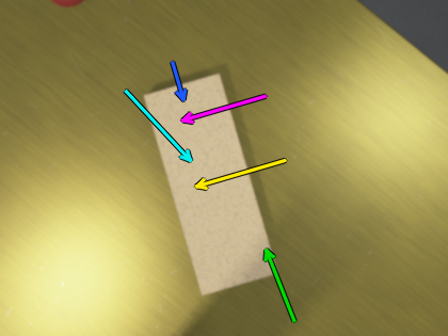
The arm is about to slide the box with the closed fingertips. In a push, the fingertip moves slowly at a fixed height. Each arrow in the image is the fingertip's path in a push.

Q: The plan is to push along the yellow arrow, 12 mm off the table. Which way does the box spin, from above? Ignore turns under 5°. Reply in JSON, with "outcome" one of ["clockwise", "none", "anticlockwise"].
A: {"outcome": "none"}
